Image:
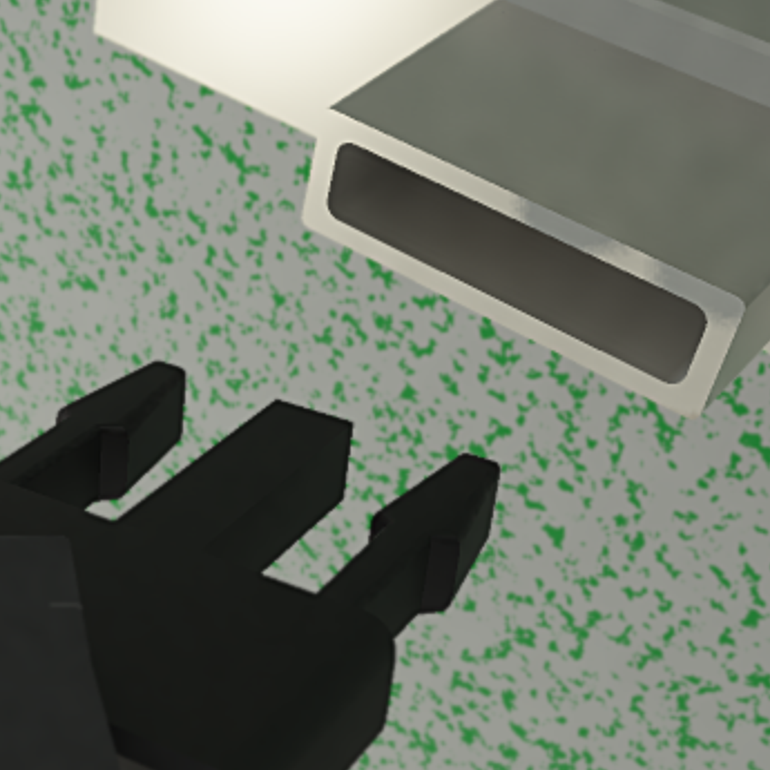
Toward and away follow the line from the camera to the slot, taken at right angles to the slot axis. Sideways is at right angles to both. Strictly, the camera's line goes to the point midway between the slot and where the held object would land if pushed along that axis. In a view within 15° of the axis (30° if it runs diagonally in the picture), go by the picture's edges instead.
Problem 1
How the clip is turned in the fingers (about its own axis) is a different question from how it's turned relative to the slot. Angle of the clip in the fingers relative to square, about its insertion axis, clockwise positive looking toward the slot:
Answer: -6°
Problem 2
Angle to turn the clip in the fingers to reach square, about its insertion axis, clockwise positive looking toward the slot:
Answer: +6°
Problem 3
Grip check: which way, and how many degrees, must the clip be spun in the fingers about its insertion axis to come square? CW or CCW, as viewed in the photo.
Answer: CW 6°
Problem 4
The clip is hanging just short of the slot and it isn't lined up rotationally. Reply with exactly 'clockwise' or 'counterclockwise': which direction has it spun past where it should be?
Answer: counterclockwise
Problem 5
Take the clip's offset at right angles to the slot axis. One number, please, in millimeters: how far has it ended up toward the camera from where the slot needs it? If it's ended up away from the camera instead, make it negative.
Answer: -7.4 mm
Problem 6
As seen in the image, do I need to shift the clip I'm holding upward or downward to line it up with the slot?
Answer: upward
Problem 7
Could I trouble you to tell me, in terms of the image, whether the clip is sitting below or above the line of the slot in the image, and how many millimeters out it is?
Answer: Below, 1.7 mm
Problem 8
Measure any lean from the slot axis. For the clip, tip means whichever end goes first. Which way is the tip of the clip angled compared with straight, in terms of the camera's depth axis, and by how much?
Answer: Away from the camera, 12°
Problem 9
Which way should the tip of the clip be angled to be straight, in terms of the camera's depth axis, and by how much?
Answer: Toward the camera, 12°
